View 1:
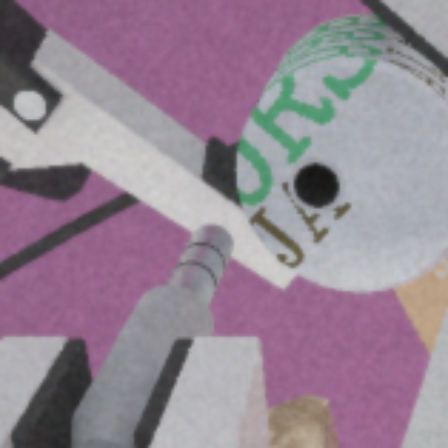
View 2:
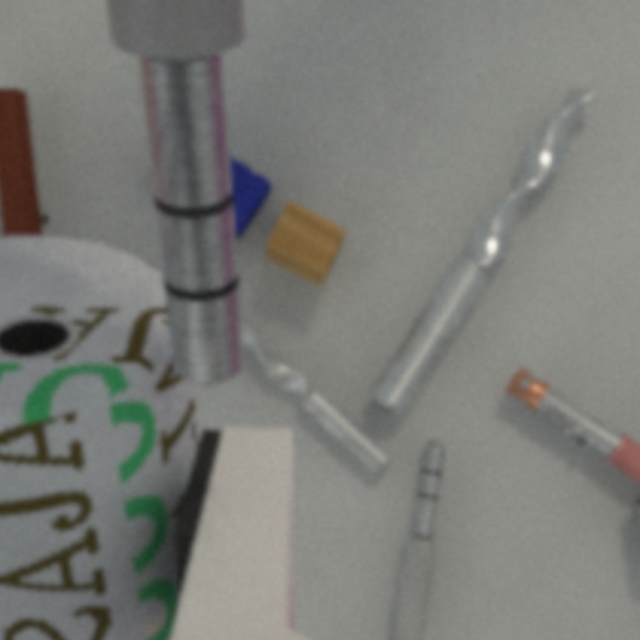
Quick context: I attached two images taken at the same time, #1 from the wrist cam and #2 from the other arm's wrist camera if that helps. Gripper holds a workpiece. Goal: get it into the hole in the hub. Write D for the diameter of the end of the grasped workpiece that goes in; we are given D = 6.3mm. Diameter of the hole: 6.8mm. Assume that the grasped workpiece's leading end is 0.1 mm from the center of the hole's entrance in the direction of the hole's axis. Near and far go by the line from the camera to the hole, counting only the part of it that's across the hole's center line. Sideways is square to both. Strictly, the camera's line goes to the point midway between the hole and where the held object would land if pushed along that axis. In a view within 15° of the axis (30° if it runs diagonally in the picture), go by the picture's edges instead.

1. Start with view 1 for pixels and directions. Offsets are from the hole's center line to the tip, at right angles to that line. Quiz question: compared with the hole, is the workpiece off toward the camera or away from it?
Away from it
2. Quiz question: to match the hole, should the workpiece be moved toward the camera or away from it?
Toward it
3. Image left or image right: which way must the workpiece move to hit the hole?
Image right
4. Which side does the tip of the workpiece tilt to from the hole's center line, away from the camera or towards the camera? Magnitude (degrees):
0°
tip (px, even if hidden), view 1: (213, 241)
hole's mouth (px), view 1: (316, 185)
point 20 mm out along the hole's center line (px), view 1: (301, 231)
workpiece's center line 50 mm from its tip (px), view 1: (140, 390)
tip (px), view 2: (210, 372)
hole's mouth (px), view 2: (32, 337)
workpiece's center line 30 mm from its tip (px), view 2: (178, 35)
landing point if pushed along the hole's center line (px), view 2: (210, 374)
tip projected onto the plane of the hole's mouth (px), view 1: (213, 241)
